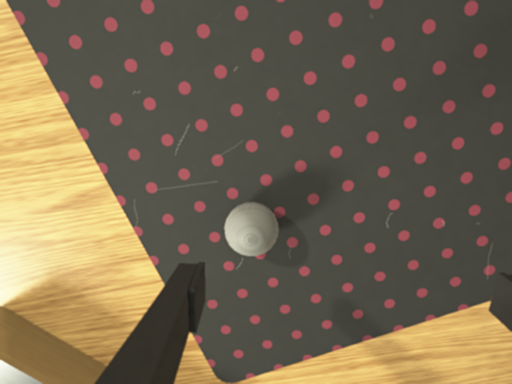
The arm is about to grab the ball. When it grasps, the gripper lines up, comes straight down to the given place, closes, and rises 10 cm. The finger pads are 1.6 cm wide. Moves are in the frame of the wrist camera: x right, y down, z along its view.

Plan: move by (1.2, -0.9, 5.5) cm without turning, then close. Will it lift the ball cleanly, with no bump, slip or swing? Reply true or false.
false
